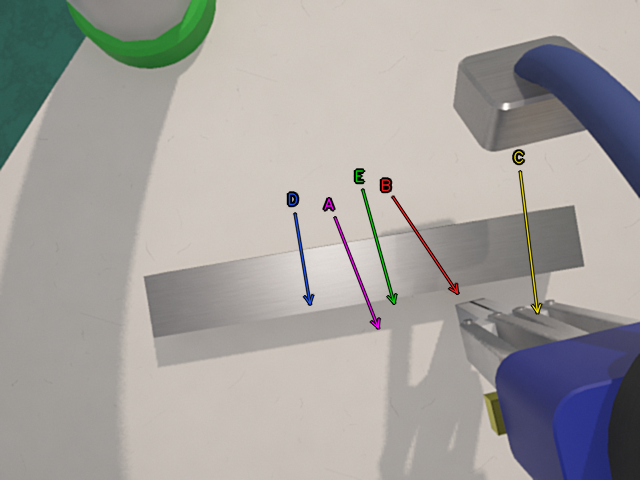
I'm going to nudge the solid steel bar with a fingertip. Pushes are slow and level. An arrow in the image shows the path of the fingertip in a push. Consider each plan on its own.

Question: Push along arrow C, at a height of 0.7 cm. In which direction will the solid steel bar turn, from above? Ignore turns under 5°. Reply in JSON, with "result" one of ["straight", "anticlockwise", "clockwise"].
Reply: {"result": "clockwise"}

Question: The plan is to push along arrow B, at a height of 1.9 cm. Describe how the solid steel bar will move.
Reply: It slides, and turns clockwise by about 20° (seen from above).

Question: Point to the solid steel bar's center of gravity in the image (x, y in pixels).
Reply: (361, 269)
